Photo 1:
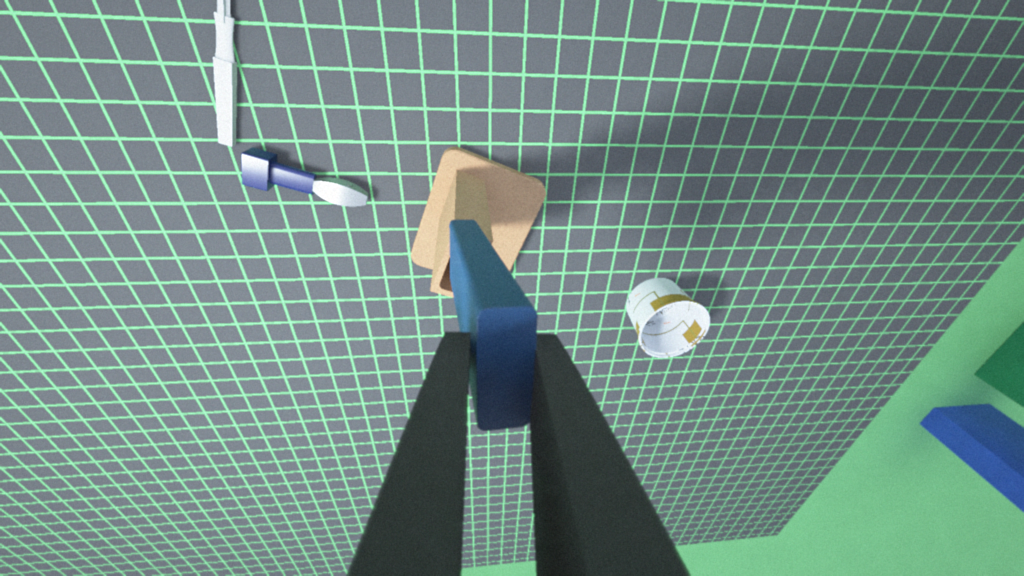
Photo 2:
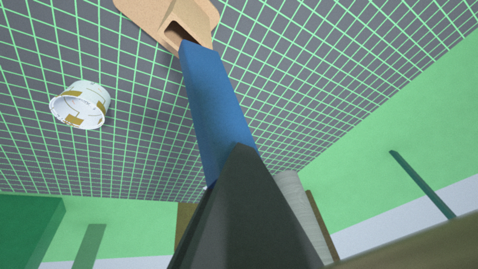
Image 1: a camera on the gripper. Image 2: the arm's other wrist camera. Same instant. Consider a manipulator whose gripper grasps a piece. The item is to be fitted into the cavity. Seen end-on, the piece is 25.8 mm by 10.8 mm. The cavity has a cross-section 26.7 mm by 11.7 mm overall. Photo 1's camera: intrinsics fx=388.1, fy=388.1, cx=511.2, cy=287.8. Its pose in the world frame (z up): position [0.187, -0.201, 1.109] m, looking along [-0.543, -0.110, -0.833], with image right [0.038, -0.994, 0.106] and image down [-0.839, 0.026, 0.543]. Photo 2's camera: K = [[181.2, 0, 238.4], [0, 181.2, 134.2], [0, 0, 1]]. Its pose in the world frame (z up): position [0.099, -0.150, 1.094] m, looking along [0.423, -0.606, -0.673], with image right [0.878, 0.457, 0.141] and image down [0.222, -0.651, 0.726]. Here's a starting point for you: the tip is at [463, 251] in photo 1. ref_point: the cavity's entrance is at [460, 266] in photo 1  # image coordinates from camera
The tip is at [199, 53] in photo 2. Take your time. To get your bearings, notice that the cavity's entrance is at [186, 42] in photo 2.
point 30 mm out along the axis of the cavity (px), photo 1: [460, 308]
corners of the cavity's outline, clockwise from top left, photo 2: [173, 18], [207, 50], [196, 62], [162, 33]
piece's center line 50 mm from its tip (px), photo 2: [216, 109]
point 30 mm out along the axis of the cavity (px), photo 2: [182, 63]
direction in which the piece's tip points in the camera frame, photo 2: [-0.30, -0.81, 0.50]
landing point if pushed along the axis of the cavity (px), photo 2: [199, 50]
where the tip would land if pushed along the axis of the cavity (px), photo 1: [463, 246]
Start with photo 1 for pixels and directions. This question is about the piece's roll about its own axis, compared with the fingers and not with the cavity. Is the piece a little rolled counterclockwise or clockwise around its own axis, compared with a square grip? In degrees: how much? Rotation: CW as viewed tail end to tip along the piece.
counterclockwise, 1.4°
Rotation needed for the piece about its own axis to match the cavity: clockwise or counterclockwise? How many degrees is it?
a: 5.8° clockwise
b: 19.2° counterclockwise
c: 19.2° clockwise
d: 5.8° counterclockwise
c
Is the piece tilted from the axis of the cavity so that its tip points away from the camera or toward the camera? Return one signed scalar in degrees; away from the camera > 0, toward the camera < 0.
13.4
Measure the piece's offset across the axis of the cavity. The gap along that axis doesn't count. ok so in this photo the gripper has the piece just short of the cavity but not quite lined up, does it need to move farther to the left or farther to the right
farther to the left
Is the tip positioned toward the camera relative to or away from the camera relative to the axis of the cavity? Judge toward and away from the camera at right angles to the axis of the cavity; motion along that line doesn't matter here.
toward
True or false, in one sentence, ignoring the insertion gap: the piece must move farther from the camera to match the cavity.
True, it must move farther from the camera.
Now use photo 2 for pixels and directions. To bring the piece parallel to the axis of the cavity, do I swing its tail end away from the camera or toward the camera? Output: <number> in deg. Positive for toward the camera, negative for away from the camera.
8.2
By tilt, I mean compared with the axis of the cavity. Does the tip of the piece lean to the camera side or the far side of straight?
It leans to the camera side, by 8.2°.
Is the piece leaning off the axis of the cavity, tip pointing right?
no
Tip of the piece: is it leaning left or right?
Left.
